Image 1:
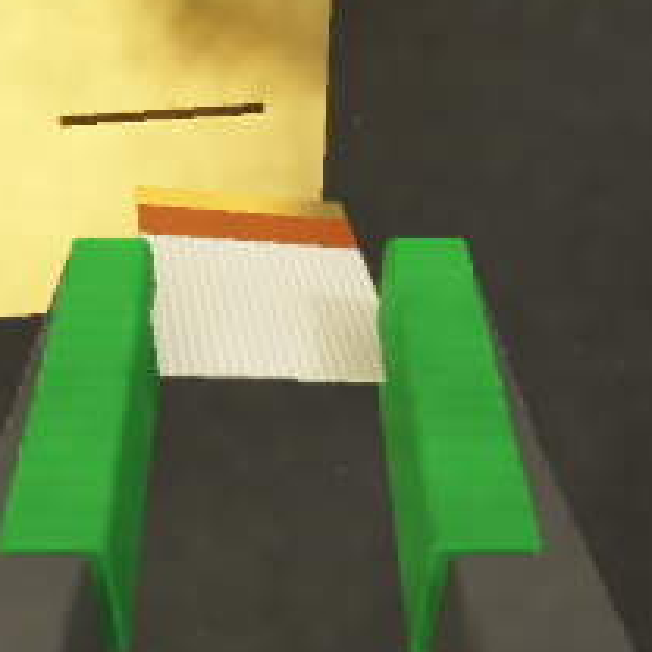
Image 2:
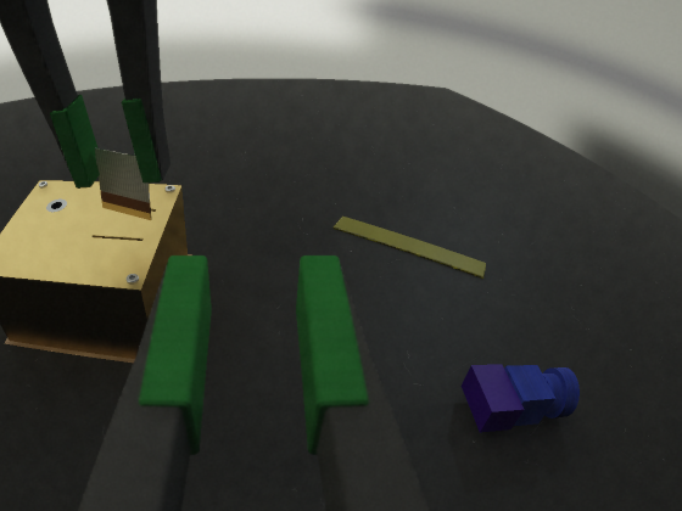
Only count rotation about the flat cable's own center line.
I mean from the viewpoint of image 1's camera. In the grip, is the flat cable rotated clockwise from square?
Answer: Yes

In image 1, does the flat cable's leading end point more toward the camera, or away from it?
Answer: Away
